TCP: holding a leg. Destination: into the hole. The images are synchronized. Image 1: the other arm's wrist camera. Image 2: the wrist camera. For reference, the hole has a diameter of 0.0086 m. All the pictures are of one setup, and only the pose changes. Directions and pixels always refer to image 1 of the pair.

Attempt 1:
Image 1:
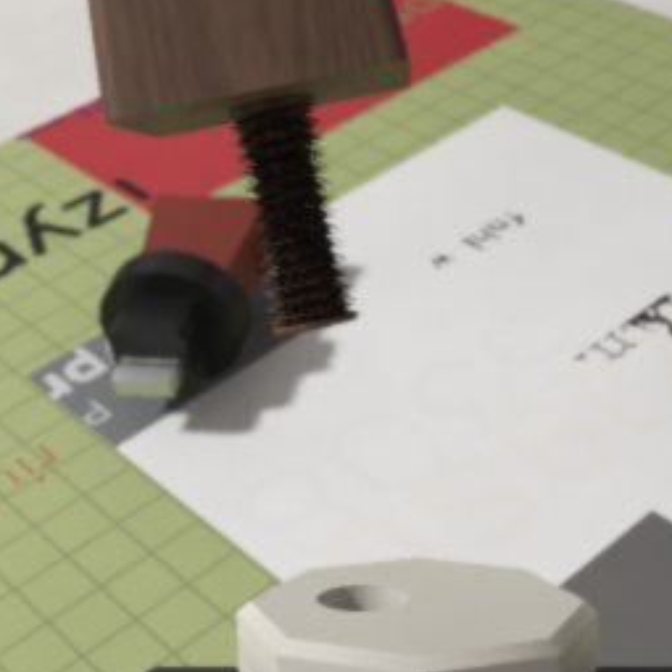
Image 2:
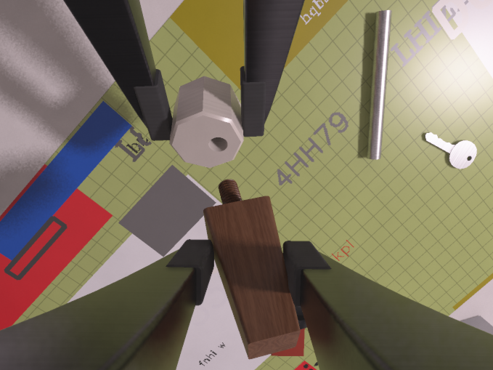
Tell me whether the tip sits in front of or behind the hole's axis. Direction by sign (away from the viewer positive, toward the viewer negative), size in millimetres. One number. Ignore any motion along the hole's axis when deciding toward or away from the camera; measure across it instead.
-0.1
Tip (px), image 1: [317, 326]
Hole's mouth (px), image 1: [362, 597]
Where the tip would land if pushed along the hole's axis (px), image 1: [322, 598]
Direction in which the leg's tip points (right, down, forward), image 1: [0.19, 0.95, 0.25]

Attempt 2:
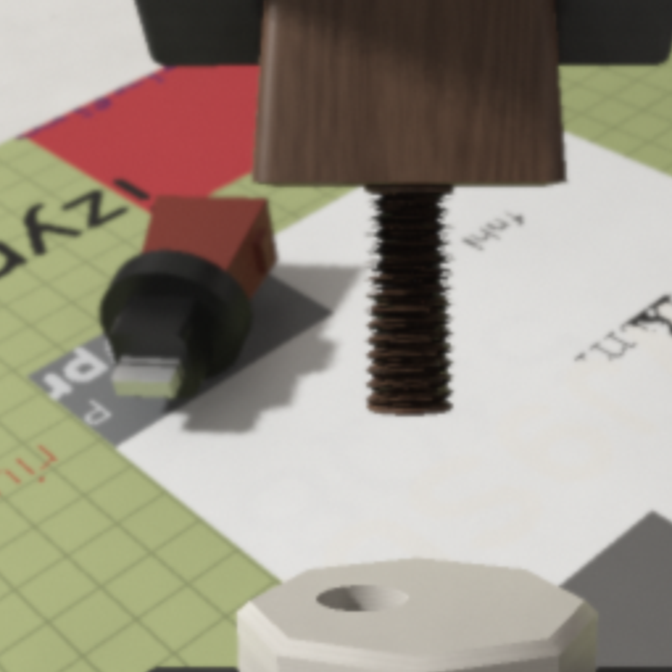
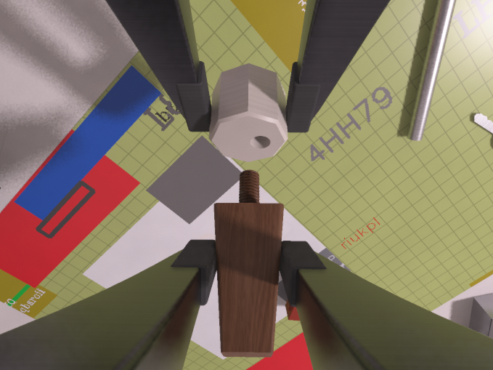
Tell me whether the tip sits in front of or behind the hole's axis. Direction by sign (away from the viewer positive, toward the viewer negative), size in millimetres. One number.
-2.9
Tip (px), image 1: [409, 409]
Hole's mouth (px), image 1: [362, 597]
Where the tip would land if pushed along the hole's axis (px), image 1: [409, 606]
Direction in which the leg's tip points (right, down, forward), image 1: [0.00, 0.97, 0.25]

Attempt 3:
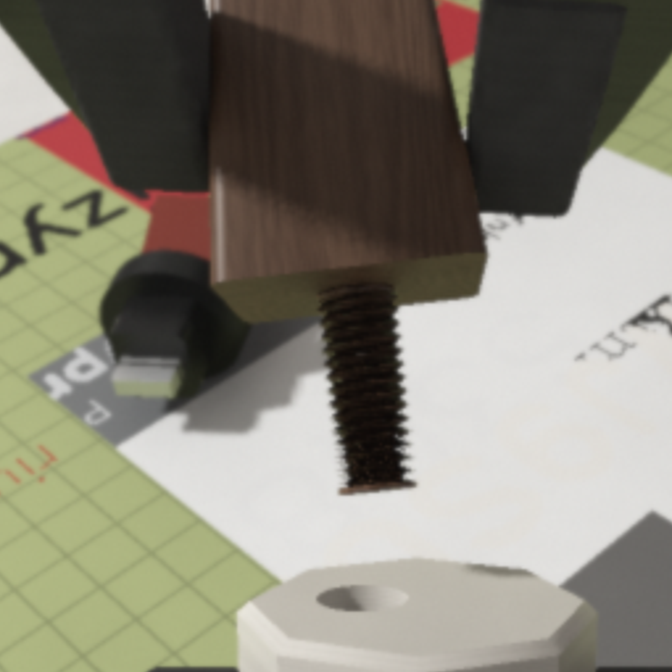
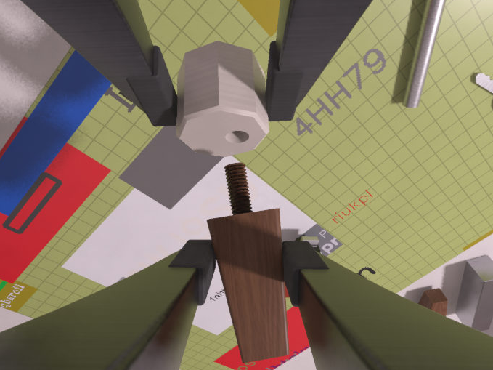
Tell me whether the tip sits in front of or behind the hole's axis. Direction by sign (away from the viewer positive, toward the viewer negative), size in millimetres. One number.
3.9
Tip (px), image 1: [378, 491]
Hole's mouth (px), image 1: [362, 597]
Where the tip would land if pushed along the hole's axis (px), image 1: [378, 586]
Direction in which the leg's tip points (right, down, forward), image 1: [0.11, 0.99, 0.03]

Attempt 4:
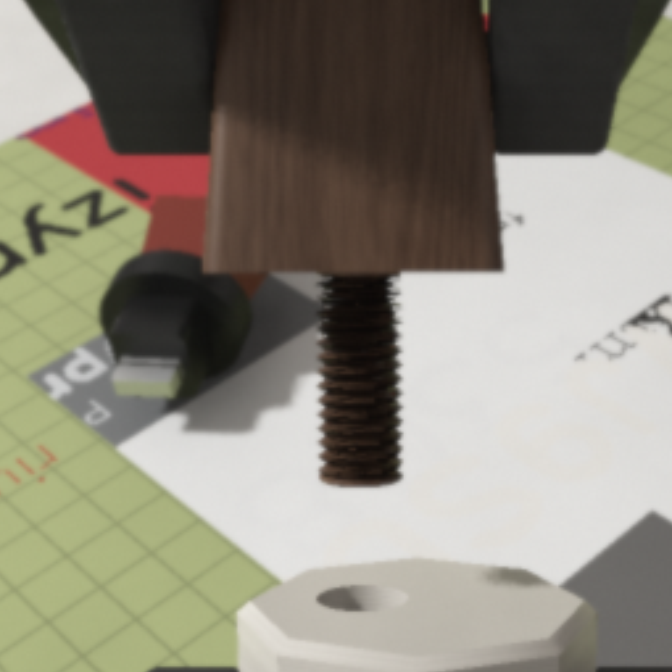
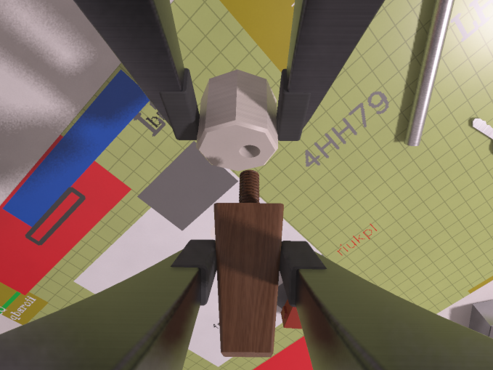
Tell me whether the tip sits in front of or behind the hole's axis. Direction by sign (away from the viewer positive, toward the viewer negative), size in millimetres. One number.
0.0
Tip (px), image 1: [360, 479]
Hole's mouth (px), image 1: [362, 597]
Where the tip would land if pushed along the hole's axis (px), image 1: [362, 597]
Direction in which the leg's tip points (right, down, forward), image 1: [0.00, 0.97, 0.25]
